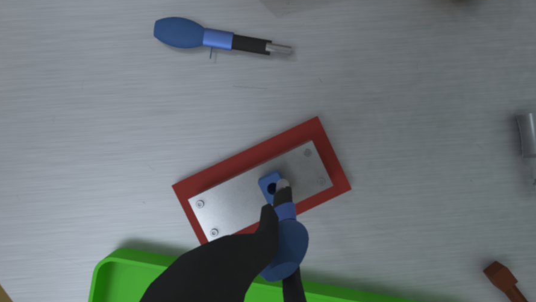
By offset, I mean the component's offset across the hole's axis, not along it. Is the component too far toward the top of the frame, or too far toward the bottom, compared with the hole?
Too far toward the top

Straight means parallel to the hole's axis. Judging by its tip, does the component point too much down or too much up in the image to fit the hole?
up

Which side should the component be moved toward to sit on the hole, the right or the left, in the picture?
left

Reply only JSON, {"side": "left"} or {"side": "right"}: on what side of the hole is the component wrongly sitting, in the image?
{"side": "right"}

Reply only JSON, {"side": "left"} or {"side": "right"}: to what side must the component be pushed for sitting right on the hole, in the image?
{"side": "left"}
